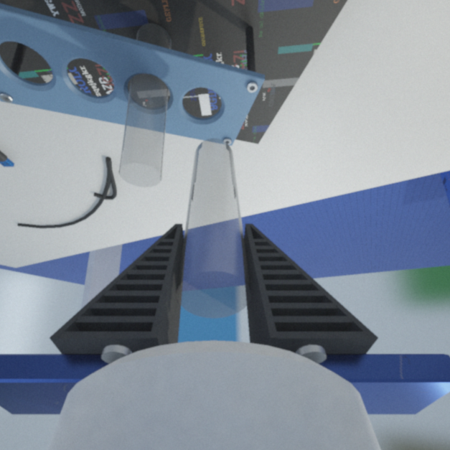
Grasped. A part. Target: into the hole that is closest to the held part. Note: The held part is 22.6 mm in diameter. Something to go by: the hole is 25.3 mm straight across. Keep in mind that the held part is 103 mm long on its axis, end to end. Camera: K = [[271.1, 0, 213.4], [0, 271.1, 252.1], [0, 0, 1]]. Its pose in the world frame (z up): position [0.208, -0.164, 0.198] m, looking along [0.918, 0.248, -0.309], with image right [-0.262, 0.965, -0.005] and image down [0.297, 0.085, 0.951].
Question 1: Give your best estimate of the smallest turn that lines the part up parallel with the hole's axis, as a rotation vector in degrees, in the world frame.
[-8, 29, 0]
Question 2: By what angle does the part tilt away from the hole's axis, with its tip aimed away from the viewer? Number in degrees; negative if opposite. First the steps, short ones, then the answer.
If it were straight, the part would be seen about 53° from end-on
It's seen about 23° from end-on
Its tail end leans 53 - 23 = 30° toward the viewer, so its tip points away from the viewer
=> 30
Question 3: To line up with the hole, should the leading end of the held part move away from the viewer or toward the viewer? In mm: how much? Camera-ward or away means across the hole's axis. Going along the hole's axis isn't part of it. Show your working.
Tip at (213, 157), hole at (201, 107)
Gap along the axis ≈ 39.3 mm
Pushed straight in, it lands at (214, 104)
Its miss has a component of 3.0 px toward the viewer
Scale that way ≈ 1.3 px/mm
Offset = 3.0 / 1.3 = 2.3 mm
=> away, 2.3 mm
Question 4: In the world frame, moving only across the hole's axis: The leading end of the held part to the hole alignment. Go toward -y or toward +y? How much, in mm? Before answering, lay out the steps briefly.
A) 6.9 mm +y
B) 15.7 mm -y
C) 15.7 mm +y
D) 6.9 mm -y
Move to the right ≈ -7.7 mm, along [-0.23, 0.97, 0.00]
Move away from the viewer ≈ 2.3 mm, along [0.97, 0.23, 0.00]
y: -7.7 × 0.97 + 2.3 × 0.23 = -6.9 mm
=> D
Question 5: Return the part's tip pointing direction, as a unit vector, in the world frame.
[0.48, 0.13, -0.87]
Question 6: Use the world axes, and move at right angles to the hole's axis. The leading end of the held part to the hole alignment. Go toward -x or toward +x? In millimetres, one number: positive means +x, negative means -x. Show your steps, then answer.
Move to the right ≈ -7.7 mm, along [-0.23, 0.97, 0.00]
Move away from the viewer ≈ 2.3 mm, along [0.97, 0.23, 0.00]
x: -7.7 × -0.23 + 2.3 × 0.97 = 4.0 mm
=> 4.0
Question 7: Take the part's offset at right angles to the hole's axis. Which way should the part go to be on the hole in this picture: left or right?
left
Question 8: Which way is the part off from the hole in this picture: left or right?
right
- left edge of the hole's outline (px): (181, 106)
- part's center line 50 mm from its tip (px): (213, 203)
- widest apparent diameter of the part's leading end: 35 px
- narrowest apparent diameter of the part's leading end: 34 px
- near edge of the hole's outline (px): (201, 89)
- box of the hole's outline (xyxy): [181, 89, 221, 122]
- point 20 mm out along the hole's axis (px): (201, 132)
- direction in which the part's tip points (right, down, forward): [0.00, -0.67, 0.74]
